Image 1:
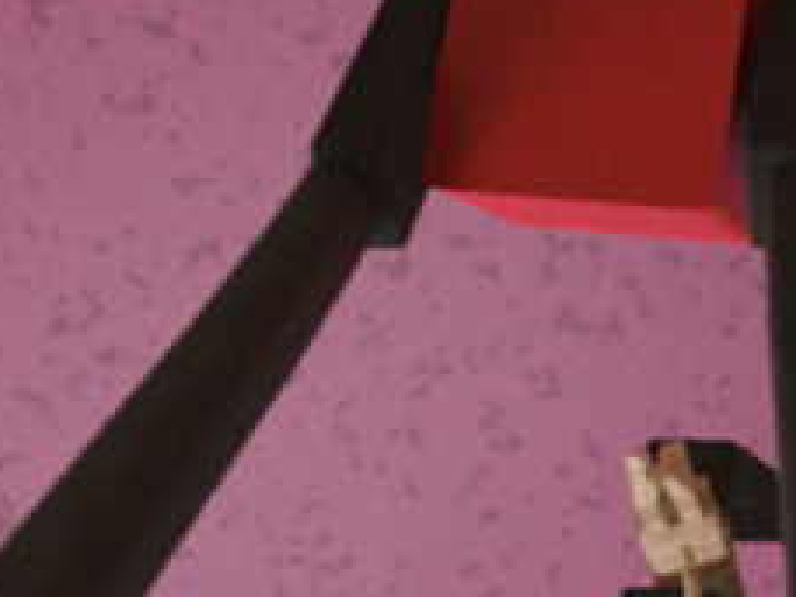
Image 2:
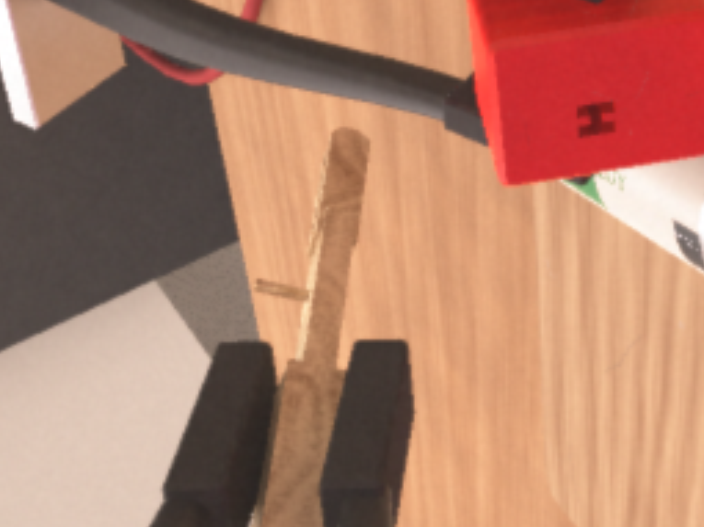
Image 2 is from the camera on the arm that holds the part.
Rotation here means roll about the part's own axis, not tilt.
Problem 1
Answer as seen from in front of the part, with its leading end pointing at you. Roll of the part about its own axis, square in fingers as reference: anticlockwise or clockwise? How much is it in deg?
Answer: Anticlockwise, 21 degrees

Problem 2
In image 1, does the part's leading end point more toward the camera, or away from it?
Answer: Toward

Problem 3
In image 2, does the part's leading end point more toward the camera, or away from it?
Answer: Away
